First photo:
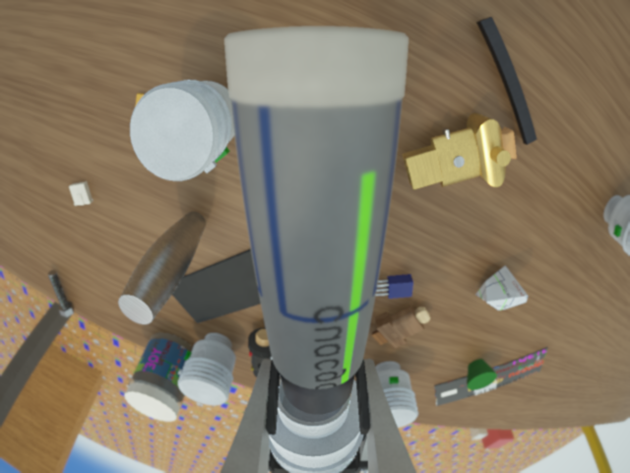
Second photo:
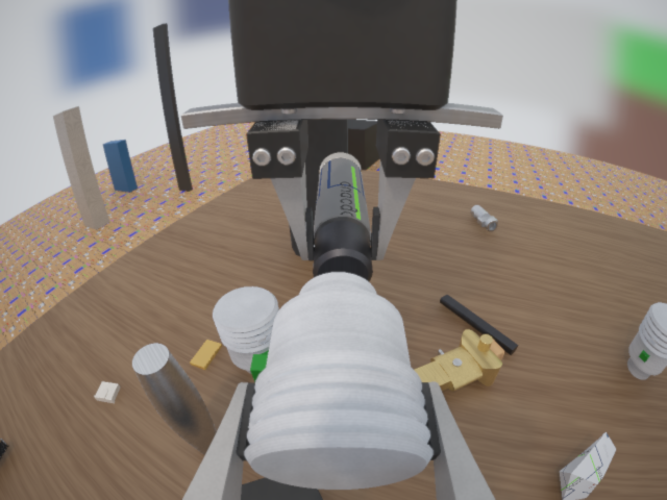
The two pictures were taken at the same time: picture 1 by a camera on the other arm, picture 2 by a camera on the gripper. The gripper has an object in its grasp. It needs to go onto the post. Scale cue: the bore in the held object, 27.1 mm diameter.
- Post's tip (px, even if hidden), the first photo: [317, 385]
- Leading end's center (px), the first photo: [312, 391]
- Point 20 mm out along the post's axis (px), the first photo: [317, 405]
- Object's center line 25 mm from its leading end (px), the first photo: [313, 413]
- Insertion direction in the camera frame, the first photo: [0.00, -0.80, -0.60]
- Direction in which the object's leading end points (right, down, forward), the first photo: [0.00, -0.80, -0.60]
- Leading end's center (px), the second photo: [338, 301]
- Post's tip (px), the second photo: [342, 275]
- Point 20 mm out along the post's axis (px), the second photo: [343, 311]
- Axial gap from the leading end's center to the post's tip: 12 mm
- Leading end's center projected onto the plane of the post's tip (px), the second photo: [338, 281]
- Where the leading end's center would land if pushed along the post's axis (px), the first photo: [312, 378]
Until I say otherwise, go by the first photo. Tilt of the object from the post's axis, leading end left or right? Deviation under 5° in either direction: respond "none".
none
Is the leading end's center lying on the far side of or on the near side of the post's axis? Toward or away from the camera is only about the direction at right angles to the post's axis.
Far side
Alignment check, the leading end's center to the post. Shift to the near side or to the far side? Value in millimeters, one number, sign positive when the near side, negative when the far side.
+3
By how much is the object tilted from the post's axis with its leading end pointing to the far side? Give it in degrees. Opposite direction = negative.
0
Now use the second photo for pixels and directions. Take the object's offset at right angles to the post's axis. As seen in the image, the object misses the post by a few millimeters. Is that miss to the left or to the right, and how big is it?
To the left, 2 mm
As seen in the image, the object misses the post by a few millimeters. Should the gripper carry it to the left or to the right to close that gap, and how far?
To the right, 2 mm
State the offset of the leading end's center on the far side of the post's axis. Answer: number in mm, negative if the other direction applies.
+3
